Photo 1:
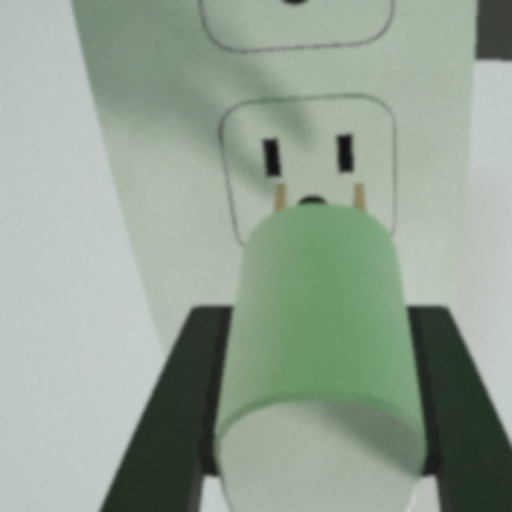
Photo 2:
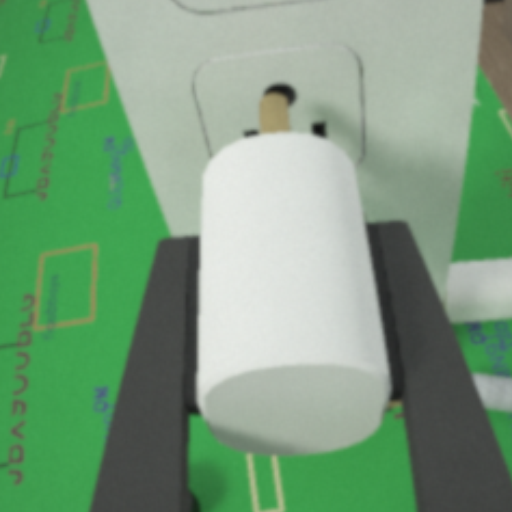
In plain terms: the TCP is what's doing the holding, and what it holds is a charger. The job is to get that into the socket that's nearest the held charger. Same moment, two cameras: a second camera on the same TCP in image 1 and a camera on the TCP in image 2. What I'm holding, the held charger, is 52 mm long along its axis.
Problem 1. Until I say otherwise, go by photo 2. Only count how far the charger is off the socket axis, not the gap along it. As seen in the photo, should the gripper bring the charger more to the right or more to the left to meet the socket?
It should bring it more to the right.
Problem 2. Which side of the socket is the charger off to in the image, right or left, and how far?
Left, 1.6 mm
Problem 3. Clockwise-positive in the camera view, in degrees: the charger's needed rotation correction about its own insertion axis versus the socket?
-4°
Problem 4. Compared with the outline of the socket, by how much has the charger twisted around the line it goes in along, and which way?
Clockwise, 4°.
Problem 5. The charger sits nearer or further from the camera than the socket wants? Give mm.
Nearer, 4.5 mm.
